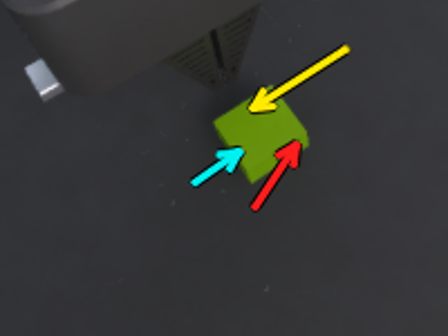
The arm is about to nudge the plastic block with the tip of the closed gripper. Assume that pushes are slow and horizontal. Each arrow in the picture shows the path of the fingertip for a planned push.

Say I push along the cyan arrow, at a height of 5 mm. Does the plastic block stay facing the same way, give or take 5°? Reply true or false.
true
